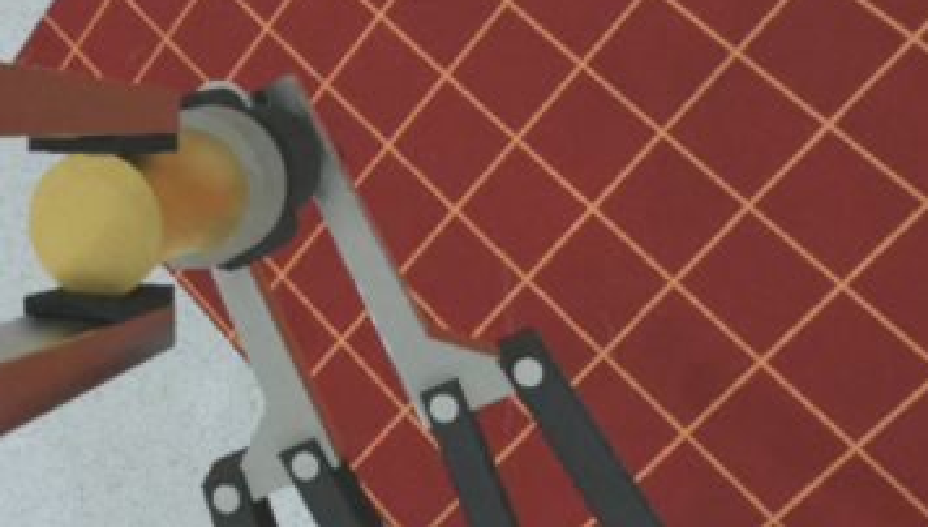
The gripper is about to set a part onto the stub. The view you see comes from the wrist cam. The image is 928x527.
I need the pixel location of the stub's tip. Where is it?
x=218, y=113
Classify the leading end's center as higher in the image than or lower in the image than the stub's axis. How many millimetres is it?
Lower, 8 mm
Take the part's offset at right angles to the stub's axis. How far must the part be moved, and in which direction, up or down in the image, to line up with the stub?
8 mm up
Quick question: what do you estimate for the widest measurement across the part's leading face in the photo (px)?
114 px
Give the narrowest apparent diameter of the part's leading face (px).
107 px
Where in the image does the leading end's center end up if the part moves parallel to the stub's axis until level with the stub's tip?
x=269, y=162
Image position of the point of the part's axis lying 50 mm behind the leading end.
x=145, y=206
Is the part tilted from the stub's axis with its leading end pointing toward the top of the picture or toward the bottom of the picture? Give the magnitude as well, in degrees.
Up, 10°
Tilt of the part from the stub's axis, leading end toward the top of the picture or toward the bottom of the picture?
Up
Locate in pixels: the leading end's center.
x=267, y=161
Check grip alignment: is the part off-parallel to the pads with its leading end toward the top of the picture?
Yes
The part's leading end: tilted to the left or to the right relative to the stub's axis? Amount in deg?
Right, 8°
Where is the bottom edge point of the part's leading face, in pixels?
x=270, y=217
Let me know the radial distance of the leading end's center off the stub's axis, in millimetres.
12 mm
